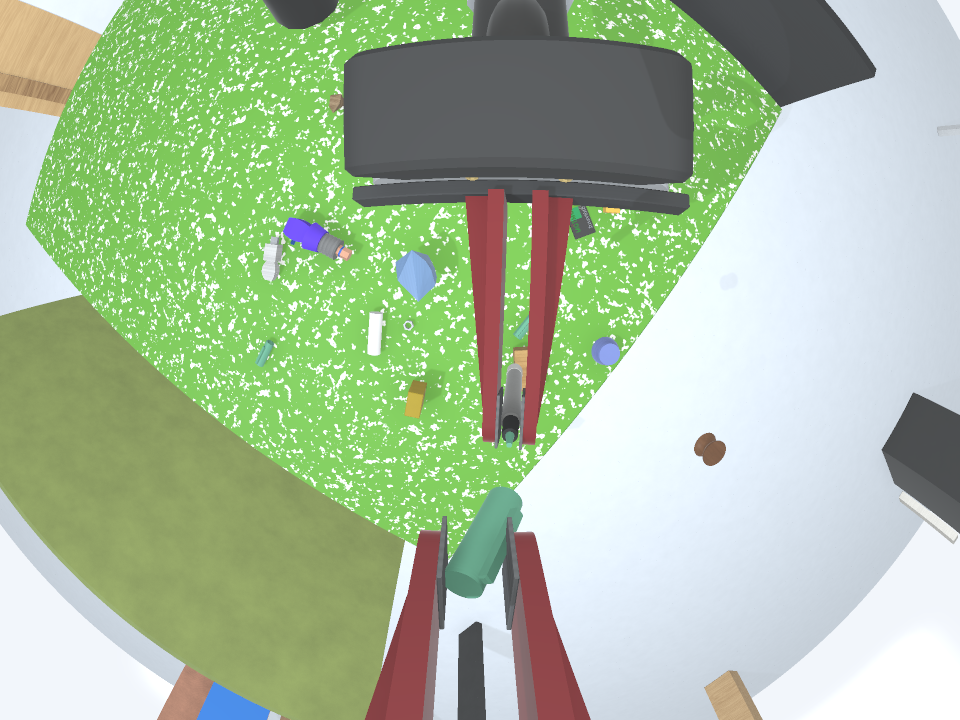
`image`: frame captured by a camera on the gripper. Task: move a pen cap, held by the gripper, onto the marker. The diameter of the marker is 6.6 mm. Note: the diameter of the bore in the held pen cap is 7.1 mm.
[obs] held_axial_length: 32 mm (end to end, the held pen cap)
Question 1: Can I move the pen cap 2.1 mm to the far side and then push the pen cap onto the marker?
Not yet. That move goes the wrong way. Tilt the pen cap's tail end 15° right and 6° to the near side, pivoting on its leading end. Shift the pen cap 2.1 mm to the near side. Then slide it straight on.
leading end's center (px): [505, 499]
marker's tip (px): [509, 445]
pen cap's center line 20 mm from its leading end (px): [480, 549]
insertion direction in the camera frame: [0.11, -0.28, 0.95]
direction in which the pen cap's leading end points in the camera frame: [0.36, -0.36, 0.86]
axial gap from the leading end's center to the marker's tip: 29.0 mm
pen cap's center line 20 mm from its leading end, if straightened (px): [501, 547]
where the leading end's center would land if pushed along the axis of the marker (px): [509, 450]
